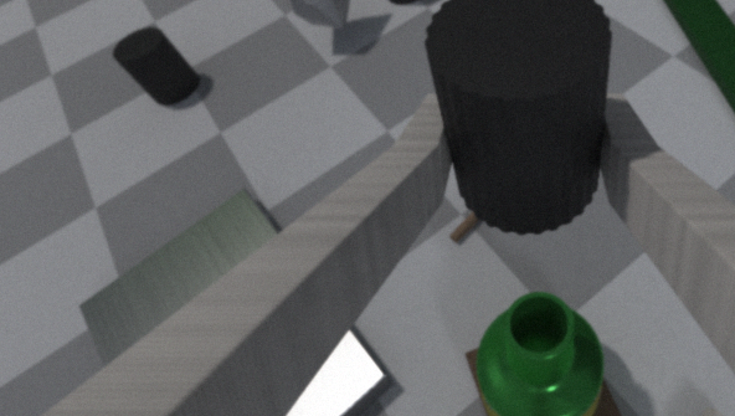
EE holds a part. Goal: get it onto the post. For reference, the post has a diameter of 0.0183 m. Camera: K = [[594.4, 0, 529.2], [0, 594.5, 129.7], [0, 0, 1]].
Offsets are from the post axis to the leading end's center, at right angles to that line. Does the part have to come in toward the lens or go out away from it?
out
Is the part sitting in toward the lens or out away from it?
in
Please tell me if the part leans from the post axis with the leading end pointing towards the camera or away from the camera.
Away
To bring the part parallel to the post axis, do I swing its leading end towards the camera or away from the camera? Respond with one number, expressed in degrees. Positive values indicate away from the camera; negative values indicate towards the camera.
-3
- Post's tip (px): [539, 323]
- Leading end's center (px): [528, 172]
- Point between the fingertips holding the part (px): [525, 119]
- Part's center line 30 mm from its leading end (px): [518, 37]
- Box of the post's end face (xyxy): [503, 291, 574, 359]
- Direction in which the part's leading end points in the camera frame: [0.04, 0.64, 0.77]
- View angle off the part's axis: 36 deg
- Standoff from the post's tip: 68 mm
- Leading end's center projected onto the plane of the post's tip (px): [535, 339]
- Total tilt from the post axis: 3 deg
